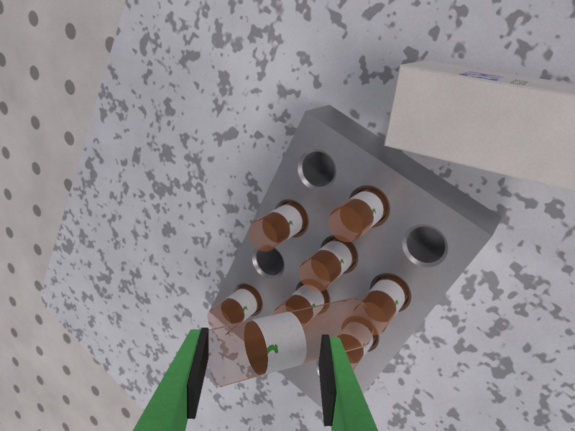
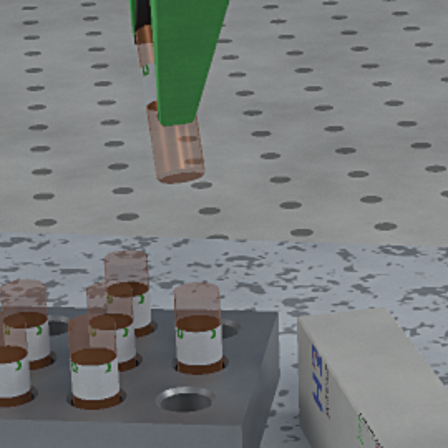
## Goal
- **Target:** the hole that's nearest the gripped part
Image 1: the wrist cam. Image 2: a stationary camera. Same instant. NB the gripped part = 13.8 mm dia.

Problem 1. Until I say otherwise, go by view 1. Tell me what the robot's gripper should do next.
Swing the gripped part's rear end 31 degrees right and 3 degrees down in the image, pivoting on its tip. Shift the gripped part 0.002 m down in the image. Then push it straight in.

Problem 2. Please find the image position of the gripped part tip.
(359, 321)

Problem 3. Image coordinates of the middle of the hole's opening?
(424, 246)

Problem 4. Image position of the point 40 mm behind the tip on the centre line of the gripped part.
(227, 354)

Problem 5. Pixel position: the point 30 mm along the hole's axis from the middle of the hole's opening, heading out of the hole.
(400, 275)

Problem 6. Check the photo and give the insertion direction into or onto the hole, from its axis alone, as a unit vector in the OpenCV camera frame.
[0.50, -0.29, 0.82]

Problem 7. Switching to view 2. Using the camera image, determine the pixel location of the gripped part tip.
(181, 178)

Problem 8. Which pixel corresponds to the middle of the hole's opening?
(185, 399)

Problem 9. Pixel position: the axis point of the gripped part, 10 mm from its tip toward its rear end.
(176, 143)

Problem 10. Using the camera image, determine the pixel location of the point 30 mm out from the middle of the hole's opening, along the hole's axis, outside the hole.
(181, 304)

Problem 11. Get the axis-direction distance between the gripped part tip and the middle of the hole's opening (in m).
0.068 m

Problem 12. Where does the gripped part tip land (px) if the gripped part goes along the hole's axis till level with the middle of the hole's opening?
(192, 398)

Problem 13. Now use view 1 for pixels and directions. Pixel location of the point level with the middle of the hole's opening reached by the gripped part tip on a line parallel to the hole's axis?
(425, 241)
